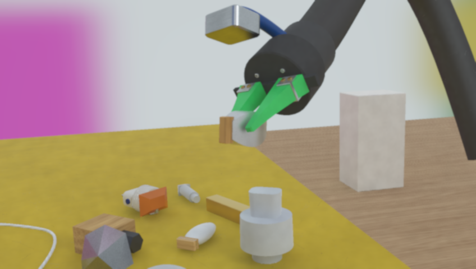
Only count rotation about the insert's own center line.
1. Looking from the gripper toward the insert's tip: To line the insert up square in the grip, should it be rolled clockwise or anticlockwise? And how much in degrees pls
clockwise, 8.8°
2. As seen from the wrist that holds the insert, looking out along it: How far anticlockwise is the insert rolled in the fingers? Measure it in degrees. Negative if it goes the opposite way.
8.8
